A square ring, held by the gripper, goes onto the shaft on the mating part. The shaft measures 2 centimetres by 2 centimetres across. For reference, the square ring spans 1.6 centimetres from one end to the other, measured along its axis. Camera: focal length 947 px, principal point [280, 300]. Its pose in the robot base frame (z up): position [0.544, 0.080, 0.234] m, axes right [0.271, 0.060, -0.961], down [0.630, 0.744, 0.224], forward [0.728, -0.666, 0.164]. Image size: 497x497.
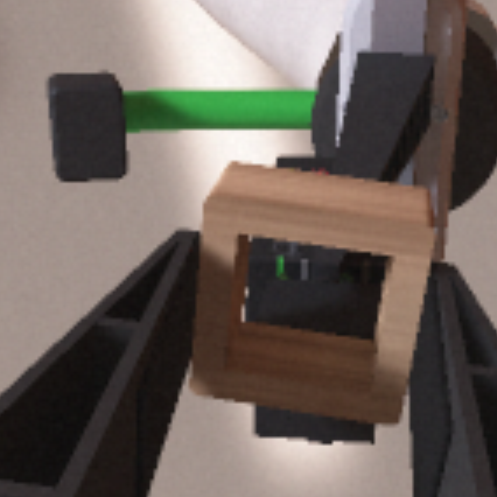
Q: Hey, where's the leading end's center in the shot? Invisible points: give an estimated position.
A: [316, 269]
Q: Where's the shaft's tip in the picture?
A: [315, 387]
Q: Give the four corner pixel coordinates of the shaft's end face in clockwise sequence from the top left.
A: [254, 328], [381, 335], [374, 443], [253, 436]
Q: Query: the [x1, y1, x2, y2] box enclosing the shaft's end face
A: [253, 328, 381, 443]
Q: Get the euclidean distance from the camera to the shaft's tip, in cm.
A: 15.3 cm
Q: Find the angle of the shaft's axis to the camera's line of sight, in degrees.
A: 29 degrees
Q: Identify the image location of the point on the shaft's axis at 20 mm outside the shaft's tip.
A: [308, 456]
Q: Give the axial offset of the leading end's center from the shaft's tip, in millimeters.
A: 0.7 mm
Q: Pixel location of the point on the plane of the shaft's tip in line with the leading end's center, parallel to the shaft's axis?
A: [316, 268]
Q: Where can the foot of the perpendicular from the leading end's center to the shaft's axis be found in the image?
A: [315, 389]
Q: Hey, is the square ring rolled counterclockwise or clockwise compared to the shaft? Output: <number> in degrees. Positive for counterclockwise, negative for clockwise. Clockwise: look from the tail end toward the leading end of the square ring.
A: -5
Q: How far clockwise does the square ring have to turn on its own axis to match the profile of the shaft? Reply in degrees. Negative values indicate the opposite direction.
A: -5
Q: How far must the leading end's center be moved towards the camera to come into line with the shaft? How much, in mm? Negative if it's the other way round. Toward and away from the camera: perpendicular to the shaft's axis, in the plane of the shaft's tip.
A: -20.6
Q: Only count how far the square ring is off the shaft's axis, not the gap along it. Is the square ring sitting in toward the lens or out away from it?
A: in
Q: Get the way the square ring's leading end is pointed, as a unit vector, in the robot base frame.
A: [0.44, -0.90, -0.06]
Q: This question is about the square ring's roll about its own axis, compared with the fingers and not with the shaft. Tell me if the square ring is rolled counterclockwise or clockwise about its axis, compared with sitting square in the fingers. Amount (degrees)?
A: 0 degrees
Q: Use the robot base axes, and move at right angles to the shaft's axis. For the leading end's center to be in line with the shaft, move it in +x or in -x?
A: +x
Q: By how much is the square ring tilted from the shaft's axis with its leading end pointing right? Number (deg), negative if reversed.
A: 2
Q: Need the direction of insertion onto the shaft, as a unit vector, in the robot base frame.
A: [0.43, -0.90, -0.03]
